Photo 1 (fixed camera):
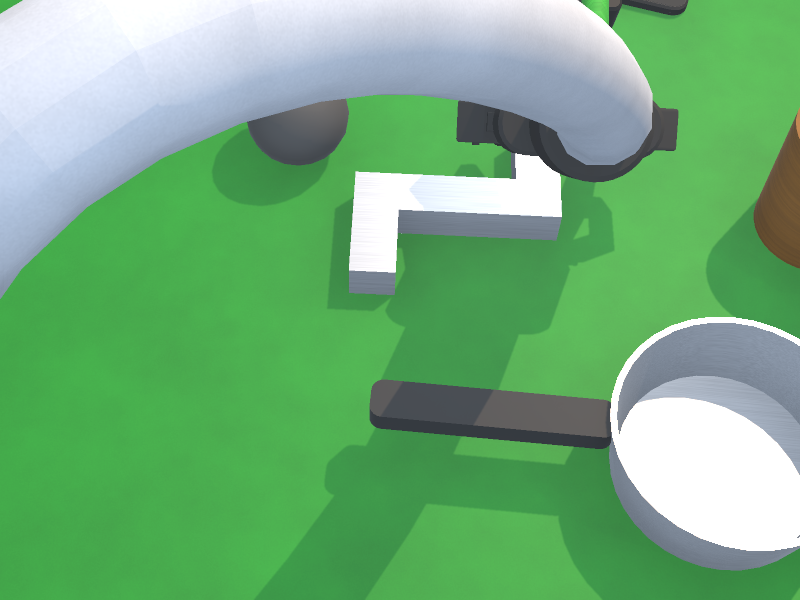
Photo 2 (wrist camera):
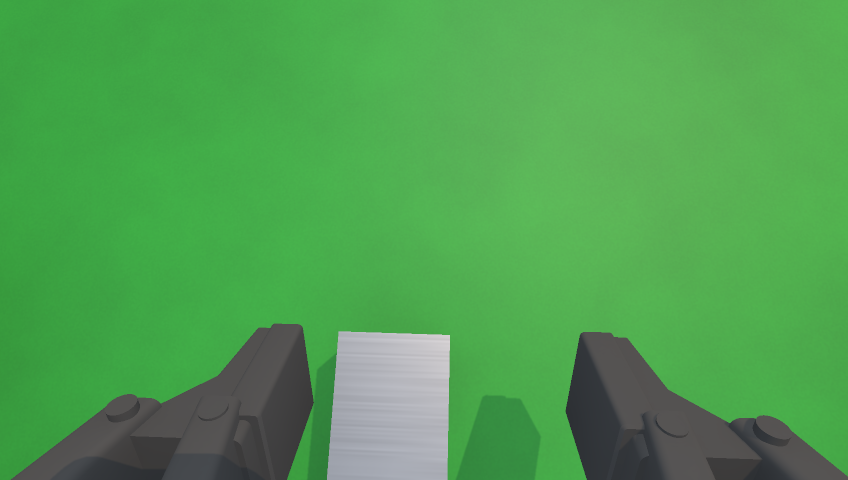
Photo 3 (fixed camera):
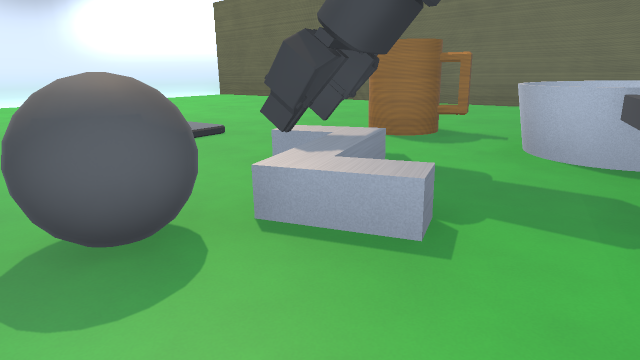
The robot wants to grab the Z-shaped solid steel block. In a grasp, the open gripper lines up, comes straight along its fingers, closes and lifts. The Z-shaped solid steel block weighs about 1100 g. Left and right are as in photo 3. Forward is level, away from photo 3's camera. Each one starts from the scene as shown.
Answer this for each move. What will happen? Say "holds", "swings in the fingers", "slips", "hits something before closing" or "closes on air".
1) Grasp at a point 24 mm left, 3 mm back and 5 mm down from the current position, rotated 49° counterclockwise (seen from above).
hits something before closing
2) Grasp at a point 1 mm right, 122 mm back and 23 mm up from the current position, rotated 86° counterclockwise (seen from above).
closes on air
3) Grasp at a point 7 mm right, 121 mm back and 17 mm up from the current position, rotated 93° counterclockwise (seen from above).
closes on air
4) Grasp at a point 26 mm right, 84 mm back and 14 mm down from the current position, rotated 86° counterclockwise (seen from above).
holds
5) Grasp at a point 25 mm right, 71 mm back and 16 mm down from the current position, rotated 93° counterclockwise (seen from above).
holds
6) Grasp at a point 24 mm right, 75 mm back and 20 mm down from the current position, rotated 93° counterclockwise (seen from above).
holds
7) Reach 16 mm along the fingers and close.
swings in the fingers
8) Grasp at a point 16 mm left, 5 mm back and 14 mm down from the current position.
swings in the fingers
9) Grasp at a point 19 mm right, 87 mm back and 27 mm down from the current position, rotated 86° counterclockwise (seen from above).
hits something before closing
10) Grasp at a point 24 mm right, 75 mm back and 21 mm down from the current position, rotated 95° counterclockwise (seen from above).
holds
